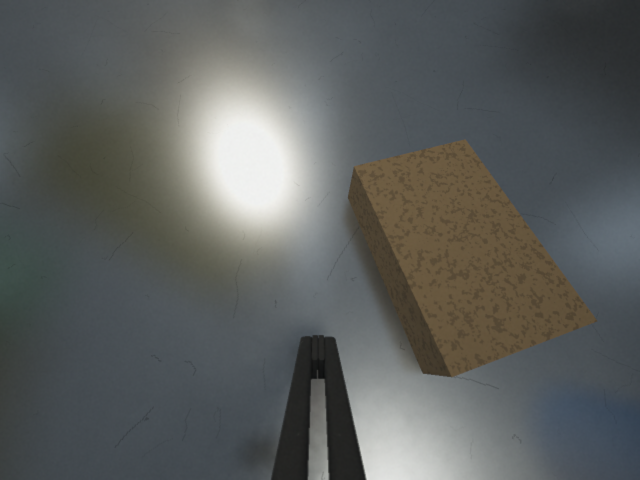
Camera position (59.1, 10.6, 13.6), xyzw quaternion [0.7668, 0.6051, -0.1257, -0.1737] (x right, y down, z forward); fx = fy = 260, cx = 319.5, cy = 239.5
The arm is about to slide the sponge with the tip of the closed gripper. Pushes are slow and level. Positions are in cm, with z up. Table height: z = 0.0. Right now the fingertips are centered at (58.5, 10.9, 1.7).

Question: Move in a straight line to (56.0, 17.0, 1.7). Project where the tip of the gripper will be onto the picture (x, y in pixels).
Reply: (427, 259)

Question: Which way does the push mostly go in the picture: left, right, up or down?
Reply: right

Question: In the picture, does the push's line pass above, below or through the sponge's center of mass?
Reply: Through it

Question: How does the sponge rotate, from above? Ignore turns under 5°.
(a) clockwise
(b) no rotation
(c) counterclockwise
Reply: b

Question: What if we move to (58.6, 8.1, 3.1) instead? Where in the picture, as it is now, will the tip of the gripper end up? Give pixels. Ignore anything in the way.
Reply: (243, 363)

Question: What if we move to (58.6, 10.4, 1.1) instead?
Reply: (307, 350)
